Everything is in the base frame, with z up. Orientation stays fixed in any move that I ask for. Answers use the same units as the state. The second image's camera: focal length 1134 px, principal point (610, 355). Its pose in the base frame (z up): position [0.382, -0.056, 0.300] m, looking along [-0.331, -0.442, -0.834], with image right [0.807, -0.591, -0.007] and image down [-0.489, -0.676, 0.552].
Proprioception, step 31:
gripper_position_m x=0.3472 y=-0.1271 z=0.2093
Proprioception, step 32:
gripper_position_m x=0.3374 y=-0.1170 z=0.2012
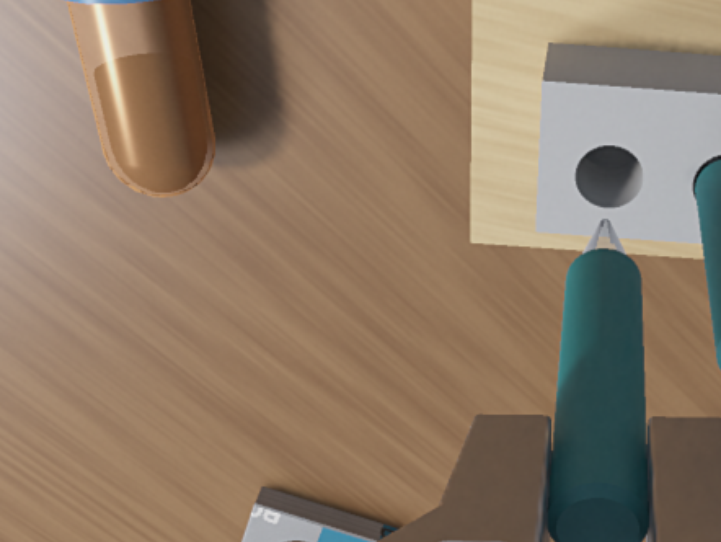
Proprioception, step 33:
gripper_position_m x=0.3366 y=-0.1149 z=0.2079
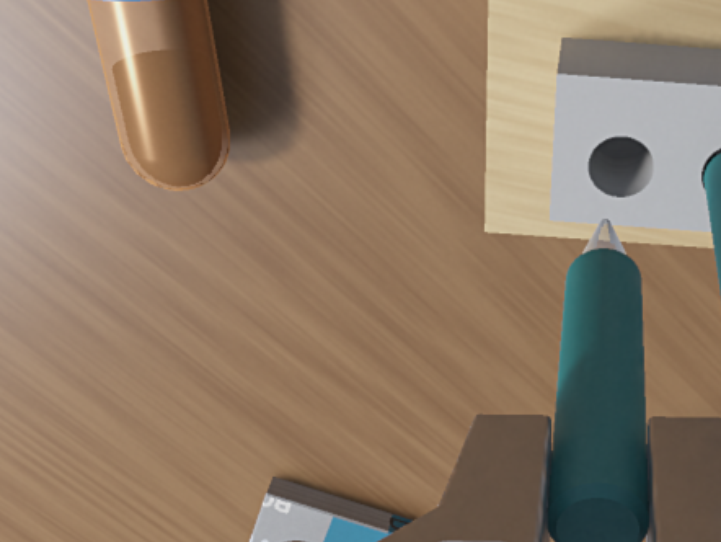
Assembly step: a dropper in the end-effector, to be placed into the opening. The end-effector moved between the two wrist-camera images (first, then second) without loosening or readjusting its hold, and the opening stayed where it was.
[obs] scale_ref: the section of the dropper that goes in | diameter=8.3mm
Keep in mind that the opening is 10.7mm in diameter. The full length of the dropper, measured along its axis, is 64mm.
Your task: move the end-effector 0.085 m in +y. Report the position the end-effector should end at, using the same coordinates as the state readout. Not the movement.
x=0.3366 y=-0.0299 z=0.2079
